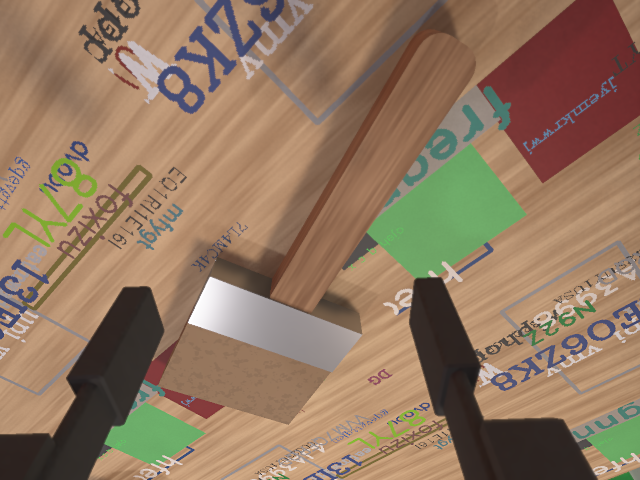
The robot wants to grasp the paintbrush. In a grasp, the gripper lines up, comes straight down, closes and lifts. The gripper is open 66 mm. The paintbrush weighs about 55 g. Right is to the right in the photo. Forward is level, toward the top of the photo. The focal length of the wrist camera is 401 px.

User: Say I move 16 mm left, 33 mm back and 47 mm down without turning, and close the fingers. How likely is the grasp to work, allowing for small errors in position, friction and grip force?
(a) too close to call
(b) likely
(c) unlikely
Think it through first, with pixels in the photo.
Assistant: Open fingertips: (175, 290) and (338, 285)
Their height above the table: 5 mm
Way in: clear.
The fingers overlap it by 8 mm from their tips.
Width at the pads: 54 mm
Once gripped, the pads press on it about 20° from head-on.
Weight: about 55 g
Center of mass: (284, 305), 11 mm horizontally from the middle of where it's gripped
The pads can hold that.
Answer: b
